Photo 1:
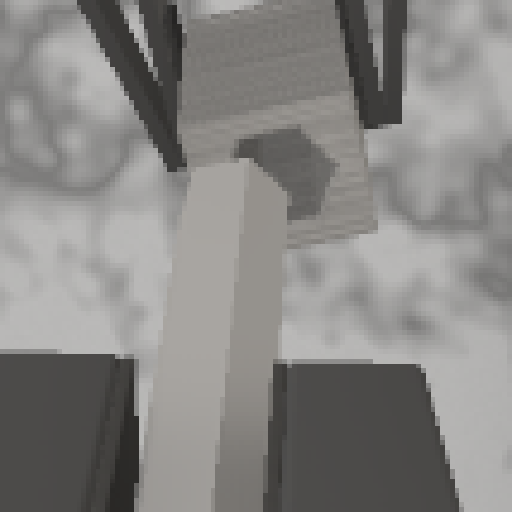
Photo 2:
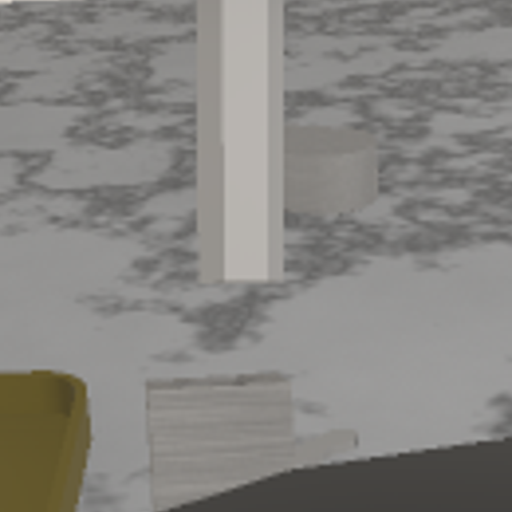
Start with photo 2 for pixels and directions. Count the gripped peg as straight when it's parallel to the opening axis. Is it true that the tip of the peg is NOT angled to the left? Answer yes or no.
no
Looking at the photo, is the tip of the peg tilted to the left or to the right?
To the left.
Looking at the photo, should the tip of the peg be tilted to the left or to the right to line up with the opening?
To the right.
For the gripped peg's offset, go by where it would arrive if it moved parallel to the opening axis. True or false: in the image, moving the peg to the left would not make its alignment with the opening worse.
True
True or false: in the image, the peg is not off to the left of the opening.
True
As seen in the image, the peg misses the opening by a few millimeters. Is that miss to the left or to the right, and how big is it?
To the right, 3.4 mm
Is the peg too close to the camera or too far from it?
Too close
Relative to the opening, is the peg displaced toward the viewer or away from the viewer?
Toward the viewer
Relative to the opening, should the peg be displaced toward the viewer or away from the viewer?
Away from the viewer
